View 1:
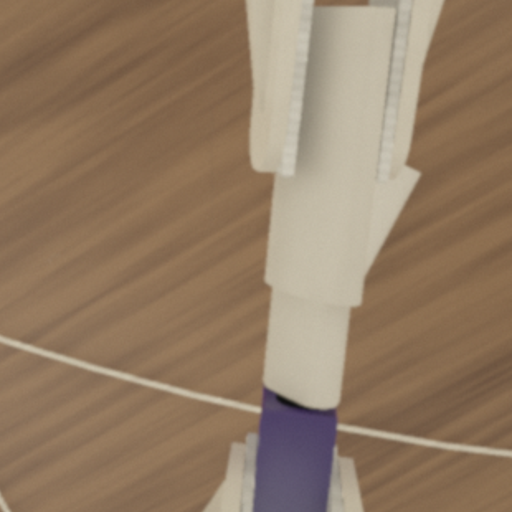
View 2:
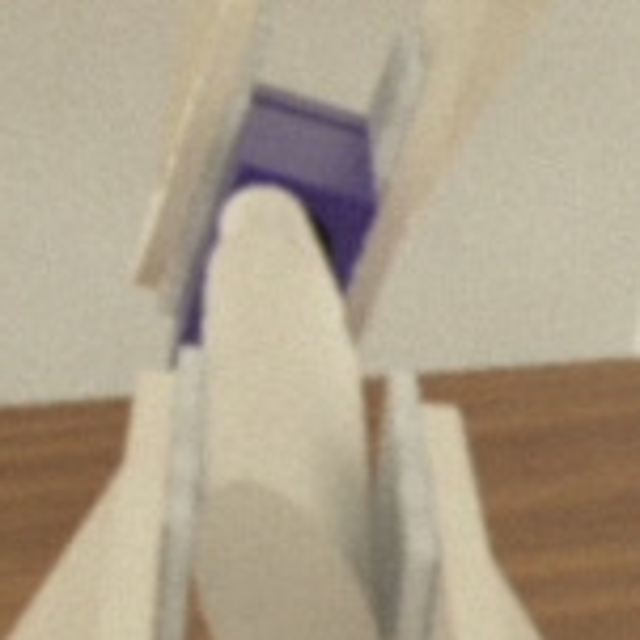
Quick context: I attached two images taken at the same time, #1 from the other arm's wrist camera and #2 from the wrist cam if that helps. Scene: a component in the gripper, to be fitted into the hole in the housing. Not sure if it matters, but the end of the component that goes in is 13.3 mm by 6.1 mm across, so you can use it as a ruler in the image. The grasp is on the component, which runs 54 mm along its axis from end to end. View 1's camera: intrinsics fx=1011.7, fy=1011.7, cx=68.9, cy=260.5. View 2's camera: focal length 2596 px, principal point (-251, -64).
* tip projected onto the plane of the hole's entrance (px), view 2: (281, 261)
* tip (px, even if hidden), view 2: (281, 265)
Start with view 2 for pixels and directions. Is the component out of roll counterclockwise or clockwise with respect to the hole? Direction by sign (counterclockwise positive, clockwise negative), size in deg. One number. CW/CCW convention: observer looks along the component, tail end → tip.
40
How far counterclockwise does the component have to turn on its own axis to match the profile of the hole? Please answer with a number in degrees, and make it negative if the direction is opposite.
-40
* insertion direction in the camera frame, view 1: [-0.06, 0.98, 0.20]
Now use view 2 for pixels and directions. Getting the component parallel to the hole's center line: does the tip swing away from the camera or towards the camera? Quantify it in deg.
0°
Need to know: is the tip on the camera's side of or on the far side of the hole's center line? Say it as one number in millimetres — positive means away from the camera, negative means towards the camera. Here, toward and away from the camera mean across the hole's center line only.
-2.3
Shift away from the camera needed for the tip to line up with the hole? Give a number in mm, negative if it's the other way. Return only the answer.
2.3
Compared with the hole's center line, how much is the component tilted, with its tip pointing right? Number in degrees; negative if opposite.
0
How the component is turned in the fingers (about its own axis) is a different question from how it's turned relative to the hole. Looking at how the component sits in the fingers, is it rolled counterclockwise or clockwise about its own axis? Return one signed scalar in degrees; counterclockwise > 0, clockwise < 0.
27
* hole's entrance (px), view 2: (271, 290)
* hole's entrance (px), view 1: (299, 394)
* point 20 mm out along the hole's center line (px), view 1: (314, 262)
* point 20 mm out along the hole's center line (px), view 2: (270, 397)
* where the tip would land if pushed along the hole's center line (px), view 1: (299, 399)
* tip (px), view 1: (300, 393)
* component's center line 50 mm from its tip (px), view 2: (288, 583)
